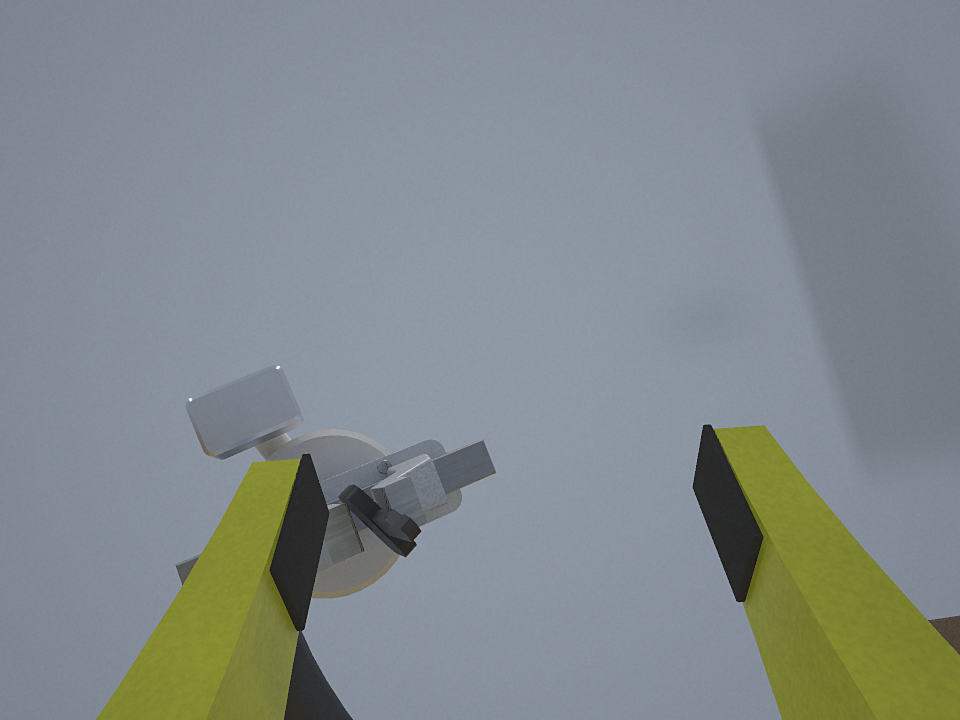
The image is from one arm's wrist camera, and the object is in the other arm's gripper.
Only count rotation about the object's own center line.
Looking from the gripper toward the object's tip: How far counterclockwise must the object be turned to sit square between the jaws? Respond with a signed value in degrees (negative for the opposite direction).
25

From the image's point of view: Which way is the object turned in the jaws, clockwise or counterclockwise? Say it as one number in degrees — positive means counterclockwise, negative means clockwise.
25
